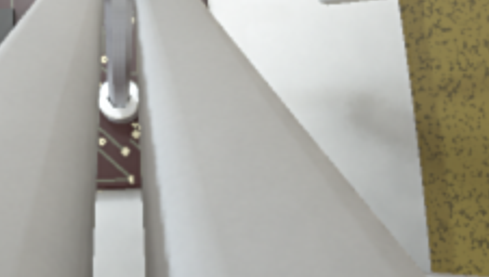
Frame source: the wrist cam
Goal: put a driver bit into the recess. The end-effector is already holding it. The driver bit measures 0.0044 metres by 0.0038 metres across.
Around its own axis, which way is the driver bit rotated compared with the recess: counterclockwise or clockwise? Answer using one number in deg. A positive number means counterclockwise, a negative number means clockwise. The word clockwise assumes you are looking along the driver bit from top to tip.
-2
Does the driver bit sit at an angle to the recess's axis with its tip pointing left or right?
Left
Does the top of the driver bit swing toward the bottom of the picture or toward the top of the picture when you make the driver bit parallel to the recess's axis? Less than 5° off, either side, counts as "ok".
Down
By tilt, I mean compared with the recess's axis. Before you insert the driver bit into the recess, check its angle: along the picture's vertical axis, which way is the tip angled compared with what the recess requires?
Down
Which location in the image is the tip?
(119, 96)
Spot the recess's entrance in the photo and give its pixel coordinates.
(118, 97)
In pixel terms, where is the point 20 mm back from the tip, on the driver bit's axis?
(119, 62)
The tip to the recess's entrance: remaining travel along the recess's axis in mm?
Hard to tell when looking along the axis: roughly 0 to 16 mm. A look from the side would help.
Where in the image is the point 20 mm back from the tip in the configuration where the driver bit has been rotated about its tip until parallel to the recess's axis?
(107, 74)
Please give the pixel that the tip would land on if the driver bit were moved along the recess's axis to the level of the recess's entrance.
(119, 96)
